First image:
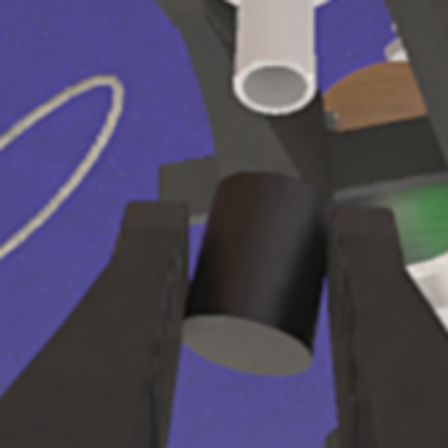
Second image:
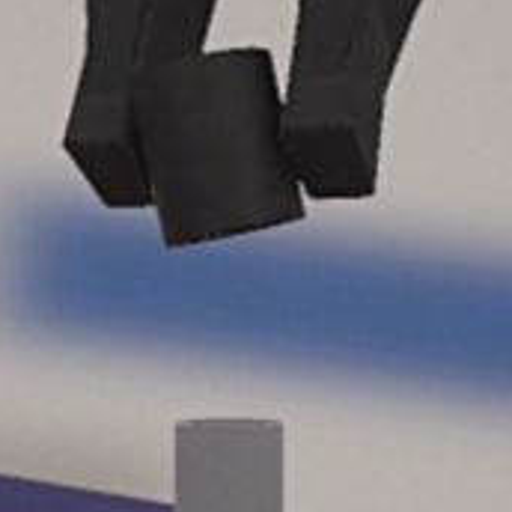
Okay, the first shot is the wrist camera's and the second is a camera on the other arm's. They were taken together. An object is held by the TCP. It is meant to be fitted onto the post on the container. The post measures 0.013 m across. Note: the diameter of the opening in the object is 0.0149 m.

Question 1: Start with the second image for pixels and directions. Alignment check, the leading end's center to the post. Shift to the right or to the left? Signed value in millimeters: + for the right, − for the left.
-1

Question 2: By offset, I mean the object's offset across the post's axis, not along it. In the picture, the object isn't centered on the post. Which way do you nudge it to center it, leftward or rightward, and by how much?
Leftward, 1 mm

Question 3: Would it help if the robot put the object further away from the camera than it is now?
No

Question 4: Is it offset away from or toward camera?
Away

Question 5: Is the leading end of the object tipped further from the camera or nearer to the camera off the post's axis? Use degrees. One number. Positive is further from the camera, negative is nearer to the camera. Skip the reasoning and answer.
3

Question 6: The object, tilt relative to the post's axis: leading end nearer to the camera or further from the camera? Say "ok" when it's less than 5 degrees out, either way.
ok
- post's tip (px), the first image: (274, 87)
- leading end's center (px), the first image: (275, 202)
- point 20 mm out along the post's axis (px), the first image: (273, 194)
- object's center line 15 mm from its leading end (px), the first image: (252, 306)
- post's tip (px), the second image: (229, 421)
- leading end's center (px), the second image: (235, 233)
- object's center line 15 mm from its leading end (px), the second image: (209, 111)
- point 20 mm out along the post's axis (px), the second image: (229, 253)
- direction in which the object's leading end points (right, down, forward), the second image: [0.21, 0.98, 0.03]
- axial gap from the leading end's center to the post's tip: 23 mm
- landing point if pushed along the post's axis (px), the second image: (235, 420)
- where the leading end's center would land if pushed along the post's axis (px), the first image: (277, 81)

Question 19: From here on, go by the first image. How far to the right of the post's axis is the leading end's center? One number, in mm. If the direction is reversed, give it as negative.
0

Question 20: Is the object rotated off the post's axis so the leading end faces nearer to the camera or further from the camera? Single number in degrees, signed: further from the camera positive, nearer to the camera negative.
-7

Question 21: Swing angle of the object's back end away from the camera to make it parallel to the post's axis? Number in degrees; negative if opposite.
-7
